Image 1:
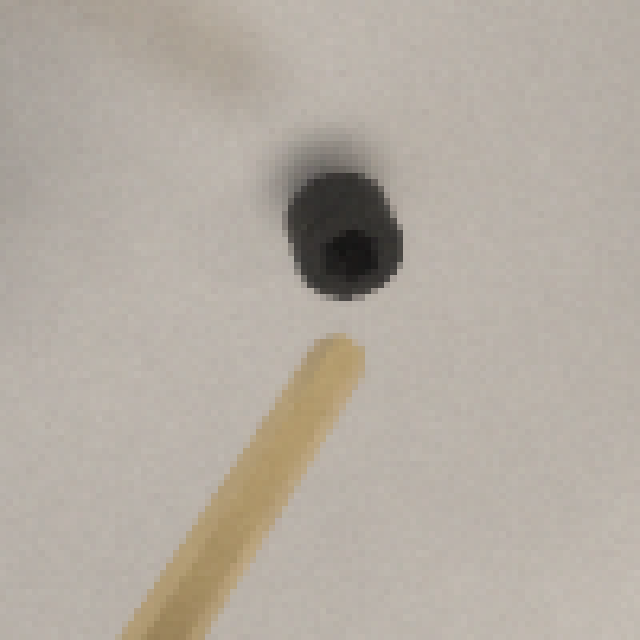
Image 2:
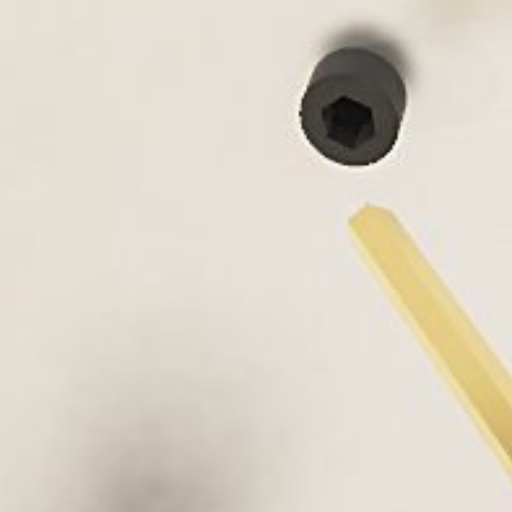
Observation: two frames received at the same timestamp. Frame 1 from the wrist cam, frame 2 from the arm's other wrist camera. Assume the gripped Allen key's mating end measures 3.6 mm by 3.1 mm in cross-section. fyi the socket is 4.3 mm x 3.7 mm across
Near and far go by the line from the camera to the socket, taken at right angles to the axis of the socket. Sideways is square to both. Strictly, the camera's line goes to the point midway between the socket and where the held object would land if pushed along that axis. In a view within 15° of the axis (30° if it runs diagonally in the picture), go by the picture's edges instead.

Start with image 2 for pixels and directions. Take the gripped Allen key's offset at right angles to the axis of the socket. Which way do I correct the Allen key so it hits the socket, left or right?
left

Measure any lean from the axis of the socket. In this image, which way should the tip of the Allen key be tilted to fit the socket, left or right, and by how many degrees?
Right, 24 degrees
